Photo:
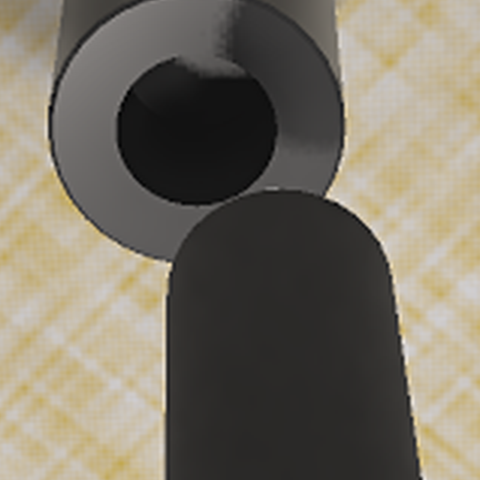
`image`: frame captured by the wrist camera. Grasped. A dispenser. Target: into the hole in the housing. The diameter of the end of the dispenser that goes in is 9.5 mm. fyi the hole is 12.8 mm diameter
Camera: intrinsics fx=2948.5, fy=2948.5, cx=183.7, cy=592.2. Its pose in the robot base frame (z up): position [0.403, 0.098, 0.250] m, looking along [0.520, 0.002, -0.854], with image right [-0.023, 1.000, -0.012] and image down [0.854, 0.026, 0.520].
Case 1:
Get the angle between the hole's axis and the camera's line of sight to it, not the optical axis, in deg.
22°
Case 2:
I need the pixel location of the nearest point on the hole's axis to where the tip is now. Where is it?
(195,179)
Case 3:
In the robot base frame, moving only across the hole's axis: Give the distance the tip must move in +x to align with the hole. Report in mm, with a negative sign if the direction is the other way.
-1
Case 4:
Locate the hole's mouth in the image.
(196,131)
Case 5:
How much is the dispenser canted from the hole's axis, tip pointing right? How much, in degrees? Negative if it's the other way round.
-1
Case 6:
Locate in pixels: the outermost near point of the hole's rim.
(195,54)
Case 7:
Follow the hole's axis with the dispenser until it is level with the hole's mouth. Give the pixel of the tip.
(271,150)
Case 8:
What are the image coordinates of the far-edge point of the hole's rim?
(197,205)
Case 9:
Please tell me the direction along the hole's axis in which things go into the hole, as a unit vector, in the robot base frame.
[0.00, 0.00, -1.00]
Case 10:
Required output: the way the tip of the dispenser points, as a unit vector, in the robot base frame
[0.02, -0.01, -1.00]
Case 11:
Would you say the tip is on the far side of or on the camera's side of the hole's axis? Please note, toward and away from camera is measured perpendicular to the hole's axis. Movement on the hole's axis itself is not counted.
far side
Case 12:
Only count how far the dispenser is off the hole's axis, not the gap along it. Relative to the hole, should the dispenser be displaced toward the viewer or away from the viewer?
Toward the viewer
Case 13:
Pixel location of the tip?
(273,198)
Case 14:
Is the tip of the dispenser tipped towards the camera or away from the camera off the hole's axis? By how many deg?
away, 1°
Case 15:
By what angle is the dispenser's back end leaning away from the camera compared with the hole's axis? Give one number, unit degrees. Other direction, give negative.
-1
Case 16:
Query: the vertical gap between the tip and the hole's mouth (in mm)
9 mm
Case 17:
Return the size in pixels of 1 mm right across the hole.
12.7
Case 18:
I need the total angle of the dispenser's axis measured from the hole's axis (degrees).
1°
